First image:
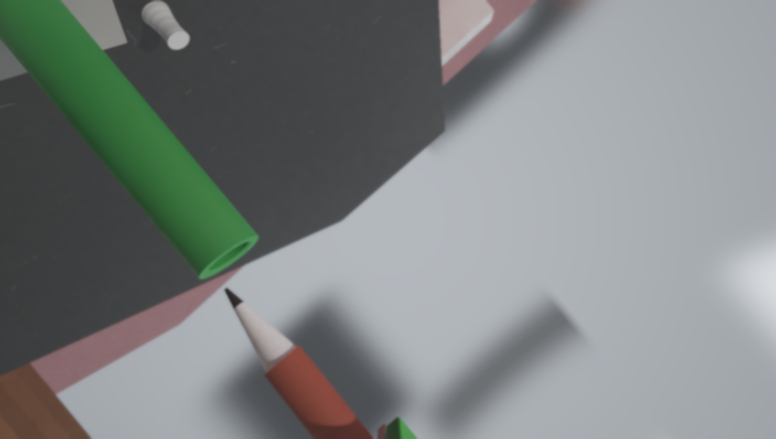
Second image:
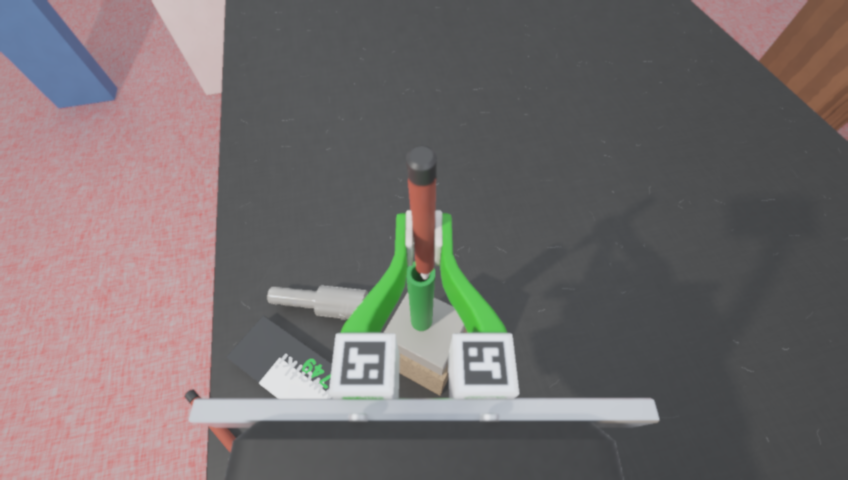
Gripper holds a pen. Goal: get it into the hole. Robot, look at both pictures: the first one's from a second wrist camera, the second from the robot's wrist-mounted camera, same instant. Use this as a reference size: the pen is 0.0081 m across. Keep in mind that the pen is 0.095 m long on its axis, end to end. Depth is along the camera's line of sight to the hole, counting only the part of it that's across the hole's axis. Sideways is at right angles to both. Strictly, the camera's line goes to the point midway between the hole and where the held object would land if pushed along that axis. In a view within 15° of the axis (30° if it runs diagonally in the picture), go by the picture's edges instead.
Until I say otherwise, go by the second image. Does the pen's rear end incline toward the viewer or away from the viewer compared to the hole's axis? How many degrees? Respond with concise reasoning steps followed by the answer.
Leading end at (425, 279)
50 mm back along its center line: (423, 233)
If it were straight, that would be at (426, 223)
The difference has a component of 10.0 px toward the viewer
At about 2.27 px/mm, that's 10.0 / 2.27 = 4.4 mm
Its rear end leans asin(4.4 / 50) = 5° that way, so its leading end points away from the viewer
Answer: 5 degrees toward
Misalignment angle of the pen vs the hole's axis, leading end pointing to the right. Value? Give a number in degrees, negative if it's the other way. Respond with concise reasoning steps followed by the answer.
Leading end at (425, 279)
50 mm back along its center line: (423, 233)
If it were straight, that would be at (426, 223)
The difference has a component of 2.1 px to the left
At about 2.7 px/mm, that's 2.1 / 2.7 = 0.8 mm
Its rear end leans asin(0.8 / 50) = 1° that way, so its leading end points to the right
Answer: +1
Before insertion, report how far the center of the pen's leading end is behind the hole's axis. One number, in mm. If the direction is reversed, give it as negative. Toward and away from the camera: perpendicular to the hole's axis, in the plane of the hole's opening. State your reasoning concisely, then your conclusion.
The second image: leading end at (425, 279), hole at (420, 273)
The first image: leading end at (225, 288), hole at (230, 256)
Let g be the gap along the axis, d the offset away from the second image's camera, and s the offset to the right in the second image
s ≈ 2.3 mm
In the second image it looks -3.3 mm out along the axis: 0.44 g + 0.9 d - 0.01 s = -3.3
In the first image it looks 4.5 mm out along the axis: 0.98 g + 0.18 d + 0.07 s = 4.5
Solving: g = 5.6 mm, d = -6.4 mm
Answer: -6.4
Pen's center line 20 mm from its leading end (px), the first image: (287, 367)
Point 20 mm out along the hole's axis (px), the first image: (288, 327)
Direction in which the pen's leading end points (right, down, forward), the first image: [-0.65, -0.75, 0.10]
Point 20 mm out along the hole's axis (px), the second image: (420, 254)
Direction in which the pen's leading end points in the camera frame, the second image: [0.02, 0.44, 0.90]
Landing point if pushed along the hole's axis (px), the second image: (425, 284)
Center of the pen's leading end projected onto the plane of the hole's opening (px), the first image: (207, 267)
